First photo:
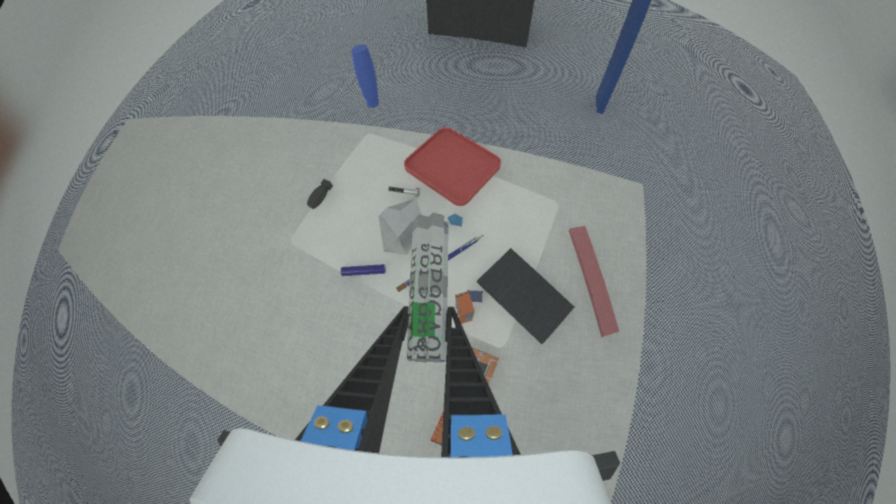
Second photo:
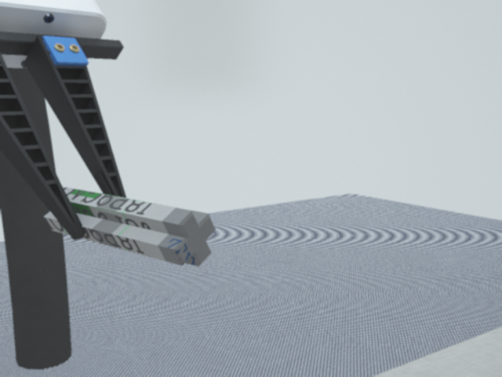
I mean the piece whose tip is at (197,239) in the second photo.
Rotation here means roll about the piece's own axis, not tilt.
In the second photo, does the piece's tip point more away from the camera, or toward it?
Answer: Toward
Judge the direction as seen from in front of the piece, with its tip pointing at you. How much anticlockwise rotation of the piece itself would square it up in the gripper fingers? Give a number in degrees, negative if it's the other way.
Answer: -30
